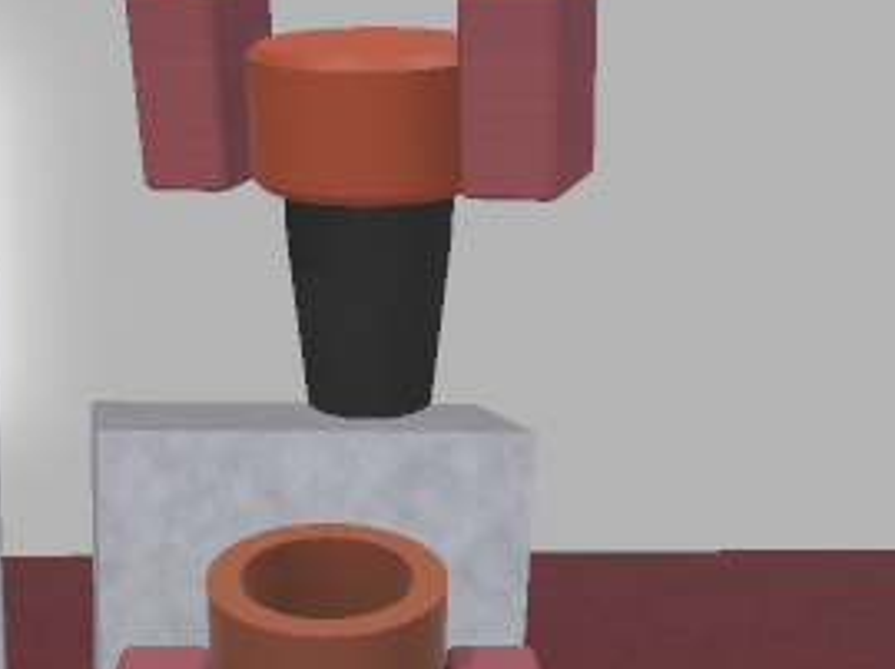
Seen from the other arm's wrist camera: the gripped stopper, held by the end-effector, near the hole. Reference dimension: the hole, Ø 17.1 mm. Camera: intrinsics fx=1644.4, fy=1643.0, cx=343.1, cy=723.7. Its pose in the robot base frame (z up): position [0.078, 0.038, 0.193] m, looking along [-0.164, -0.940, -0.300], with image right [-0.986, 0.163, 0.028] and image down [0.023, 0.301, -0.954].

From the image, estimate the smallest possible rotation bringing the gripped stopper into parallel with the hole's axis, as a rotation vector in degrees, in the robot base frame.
[-3, 0, 0]
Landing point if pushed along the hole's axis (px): (369, 490)
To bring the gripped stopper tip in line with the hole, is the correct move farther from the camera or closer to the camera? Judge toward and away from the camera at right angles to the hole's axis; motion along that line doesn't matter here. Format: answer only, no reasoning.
Closer
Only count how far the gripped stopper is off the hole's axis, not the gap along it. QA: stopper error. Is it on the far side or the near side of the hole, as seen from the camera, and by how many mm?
Far side, 19.7 mm
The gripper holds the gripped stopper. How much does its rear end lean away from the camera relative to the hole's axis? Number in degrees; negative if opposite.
+3
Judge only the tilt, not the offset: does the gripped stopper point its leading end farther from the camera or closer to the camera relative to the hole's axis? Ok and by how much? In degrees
3° closer
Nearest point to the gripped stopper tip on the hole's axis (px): (326, 477)
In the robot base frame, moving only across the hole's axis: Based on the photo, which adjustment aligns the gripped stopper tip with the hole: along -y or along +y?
+y
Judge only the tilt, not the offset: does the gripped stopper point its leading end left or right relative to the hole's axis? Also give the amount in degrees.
1° right
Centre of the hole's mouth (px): (327, 576)
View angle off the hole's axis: 62°
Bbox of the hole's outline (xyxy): [239, 537, 414, 618]
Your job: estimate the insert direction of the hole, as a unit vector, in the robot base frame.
[-0.07, -0.26, -0.96]
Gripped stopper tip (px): (369, 398)
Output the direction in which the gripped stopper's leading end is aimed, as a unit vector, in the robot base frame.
[-0.07, -0.21, -0.98]
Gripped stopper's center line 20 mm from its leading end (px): (369, 201)
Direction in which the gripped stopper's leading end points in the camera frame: [0.01, 0.87, 0.50]
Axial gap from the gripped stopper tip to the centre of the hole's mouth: 10.4 mm
